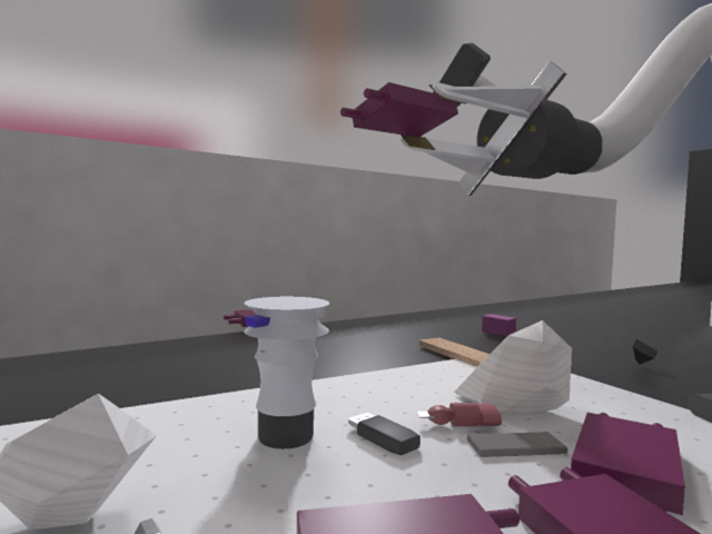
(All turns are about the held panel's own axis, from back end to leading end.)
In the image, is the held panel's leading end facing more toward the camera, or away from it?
Toward
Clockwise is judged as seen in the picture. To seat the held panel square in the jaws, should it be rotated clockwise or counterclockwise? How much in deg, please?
Counterclockwise, 29 deg
